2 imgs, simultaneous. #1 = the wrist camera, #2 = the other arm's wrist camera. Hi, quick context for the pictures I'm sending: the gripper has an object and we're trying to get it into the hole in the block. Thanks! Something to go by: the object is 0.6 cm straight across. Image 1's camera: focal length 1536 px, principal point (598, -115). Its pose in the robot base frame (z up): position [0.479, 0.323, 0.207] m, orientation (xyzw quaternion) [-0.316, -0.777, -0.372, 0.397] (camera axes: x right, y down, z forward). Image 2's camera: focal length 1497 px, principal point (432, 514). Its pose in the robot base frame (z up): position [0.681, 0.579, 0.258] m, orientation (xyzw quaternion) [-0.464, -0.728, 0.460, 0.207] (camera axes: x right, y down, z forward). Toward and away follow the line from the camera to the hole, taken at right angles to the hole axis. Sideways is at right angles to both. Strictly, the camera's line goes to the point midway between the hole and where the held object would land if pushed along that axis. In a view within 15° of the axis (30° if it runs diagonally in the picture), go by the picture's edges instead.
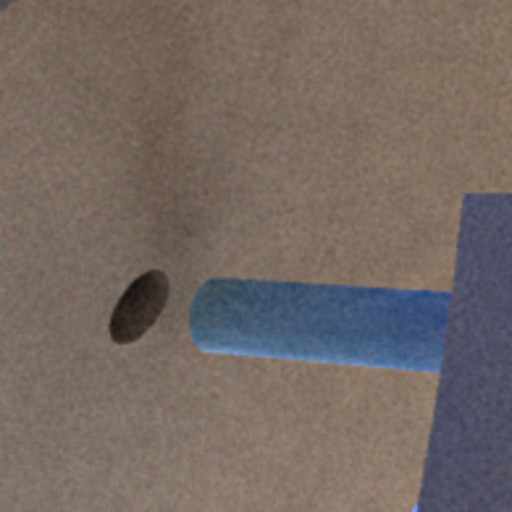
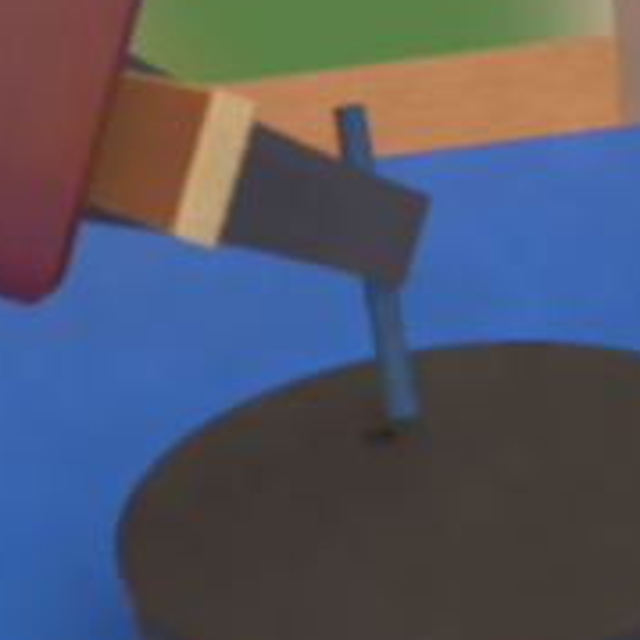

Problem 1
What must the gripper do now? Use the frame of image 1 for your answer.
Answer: Swing the object's back end 18.6° toward the bottom of the picture and 13.9° to the far side, pivoting on its tip. Shift the object 2 mm toward the bottom of the picture and 5 mm to the near side. Then slide it straight in.
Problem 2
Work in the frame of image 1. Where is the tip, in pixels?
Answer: (214, 314)
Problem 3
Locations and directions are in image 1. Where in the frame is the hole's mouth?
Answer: (140, 306)
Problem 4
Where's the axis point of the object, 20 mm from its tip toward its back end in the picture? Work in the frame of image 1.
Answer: (416, 329)
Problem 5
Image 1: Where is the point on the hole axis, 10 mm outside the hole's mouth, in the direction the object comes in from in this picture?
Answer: (234, 363)
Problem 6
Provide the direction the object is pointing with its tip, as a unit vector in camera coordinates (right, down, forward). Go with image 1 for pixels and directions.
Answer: [-0.89, 0.07, 0.45]
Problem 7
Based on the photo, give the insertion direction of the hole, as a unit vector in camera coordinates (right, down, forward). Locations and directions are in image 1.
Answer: [-0.85, -0.33, 0.41]
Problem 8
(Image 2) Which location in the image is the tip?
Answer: (402, 416)
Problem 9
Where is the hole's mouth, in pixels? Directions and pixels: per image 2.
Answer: (377, 436)
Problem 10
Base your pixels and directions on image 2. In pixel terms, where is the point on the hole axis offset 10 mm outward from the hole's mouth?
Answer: (369, 387)
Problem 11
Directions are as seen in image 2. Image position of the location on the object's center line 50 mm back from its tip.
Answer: (354, 142)
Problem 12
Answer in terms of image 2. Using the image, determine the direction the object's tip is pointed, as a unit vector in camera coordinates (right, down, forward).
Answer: [0.17, 0.98, 0.11]
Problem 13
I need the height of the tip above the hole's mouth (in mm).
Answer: 4 mm
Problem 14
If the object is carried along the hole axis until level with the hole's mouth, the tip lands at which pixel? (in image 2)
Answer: (405, 433)
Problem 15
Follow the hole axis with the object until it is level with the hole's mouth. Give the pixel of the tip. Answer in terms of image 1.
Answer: (182, 296)
